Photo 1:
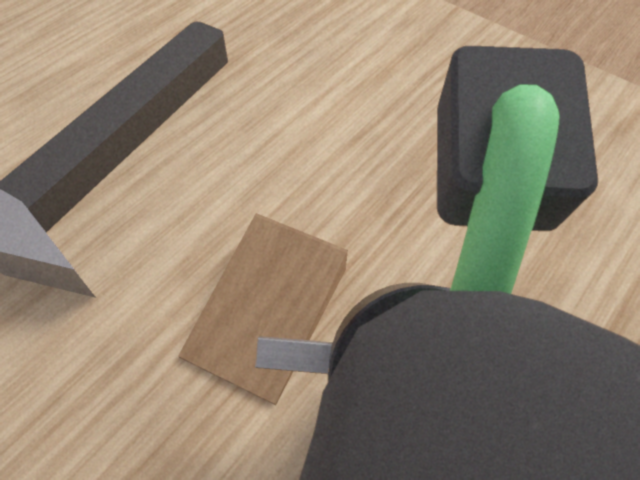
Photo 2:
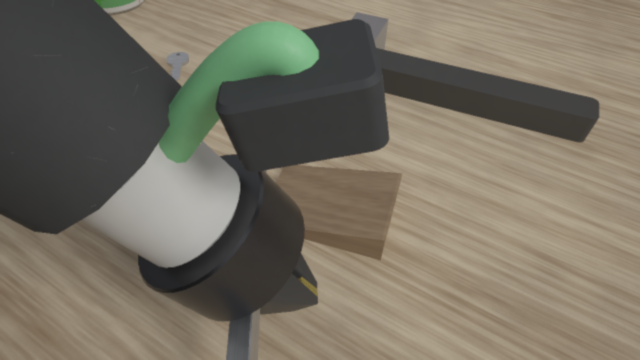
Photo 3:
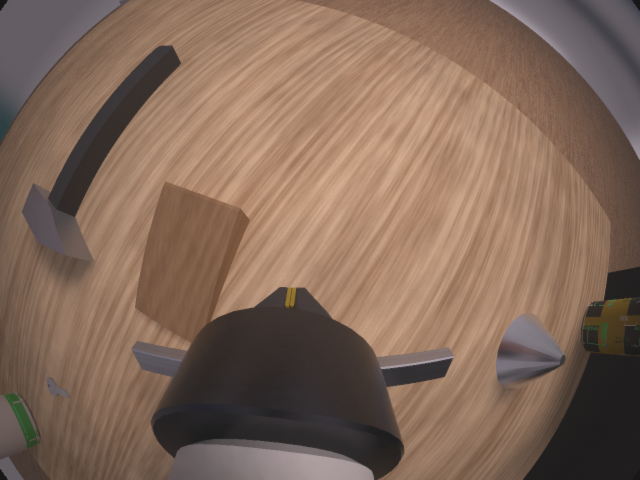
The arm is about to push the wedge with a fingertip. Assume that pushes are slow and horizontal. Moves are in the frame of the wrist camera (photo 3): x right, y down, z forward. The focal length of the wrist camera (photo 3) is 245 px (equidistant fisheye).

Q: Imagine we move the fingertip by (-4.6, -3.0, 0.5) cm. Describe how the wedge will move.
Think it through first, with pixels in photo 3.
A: The push goes from (292, 300) to (211, 241).
In photo 3, it goes mostly left.
The center of mass is at (187, 249).
The push's line passes above the center of mass.
Pushing left, above the center of mass, turns it counterclockwise.
Answer: It slides, and turns counterclockwise by about 15° (seen from above).

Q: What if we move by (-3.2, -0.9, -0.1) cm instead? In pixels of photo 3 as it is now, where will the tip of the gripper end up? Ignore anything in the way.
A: (231, 281)
